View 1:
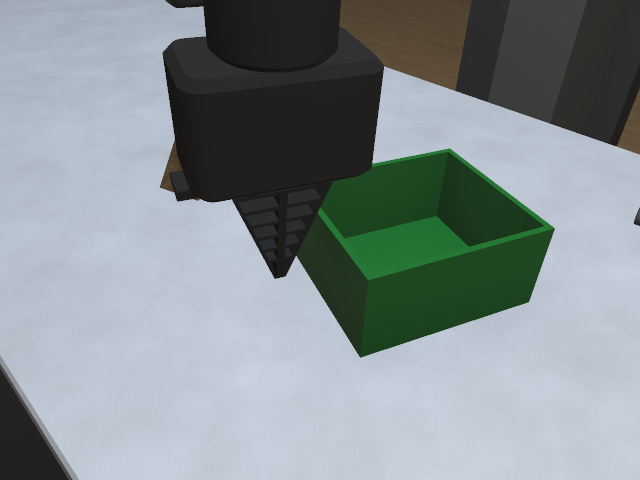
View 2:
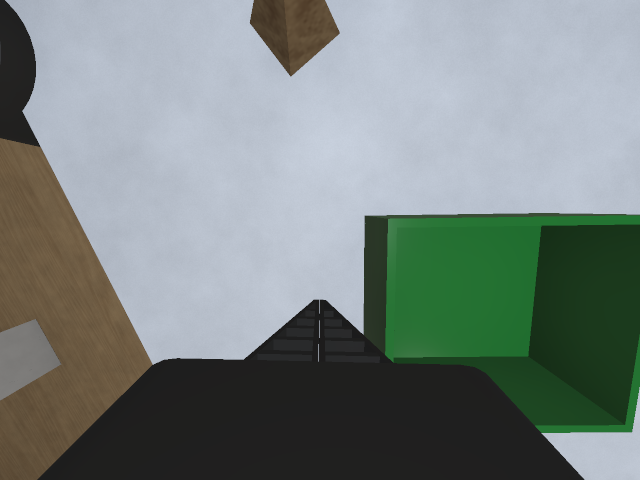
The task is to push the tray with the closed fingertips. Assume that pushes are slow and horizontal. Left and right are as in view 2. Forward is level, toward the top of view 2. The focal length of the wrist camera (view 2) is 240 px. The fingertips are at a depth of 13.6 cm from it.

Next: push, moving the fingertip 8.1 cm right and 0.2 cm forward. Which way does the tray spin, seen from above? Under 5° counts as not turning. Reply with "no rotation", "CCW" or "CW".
no rotation

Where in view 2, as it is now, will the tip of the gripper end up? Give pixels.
(462, 310)

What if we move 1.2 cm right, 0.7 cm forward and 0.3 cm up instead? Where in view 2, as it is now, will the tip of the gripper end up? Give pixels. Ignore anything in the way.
(341, 303)

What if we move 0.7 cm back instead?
(319, 325)
